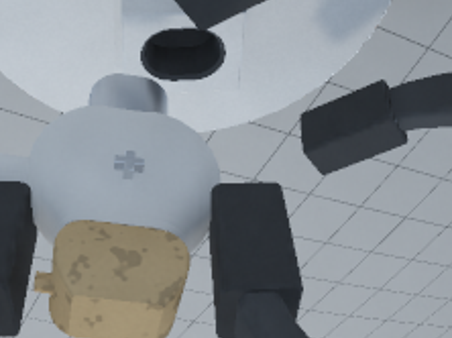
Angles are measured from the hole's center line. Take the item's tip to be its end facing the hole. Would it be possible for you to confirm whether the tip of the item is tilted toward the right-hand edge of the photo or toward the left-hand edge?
It is tilted toward the right-hand edge.
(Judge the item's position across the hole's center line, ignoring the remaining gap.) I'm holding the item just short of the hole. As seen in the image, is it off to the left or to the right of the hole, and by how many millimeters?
To the left, 11.5 mm
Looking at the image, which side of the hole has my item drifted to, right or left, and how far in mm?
Left, 11.5 mm
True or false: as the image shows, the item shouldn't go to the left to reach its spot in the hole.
True
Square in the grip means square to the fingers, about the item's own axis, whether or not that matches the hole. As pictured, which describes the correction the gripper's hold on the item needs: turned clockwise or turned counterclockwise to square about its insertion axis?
It needs to be turned counterclockwise.
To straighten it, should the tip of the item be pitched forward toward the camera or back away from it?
The tip should be pitched forward toward the camera.
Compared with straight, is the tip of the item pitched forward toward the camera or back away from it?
The tip is pitched back away from the camera.
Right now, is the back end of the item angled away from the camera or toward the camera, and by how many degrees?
Toward the camera, 8 degrees
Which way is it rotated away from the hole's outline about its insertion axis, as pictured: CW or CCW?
CW
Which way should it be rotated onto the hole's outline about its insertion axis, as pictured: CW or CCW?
CCW
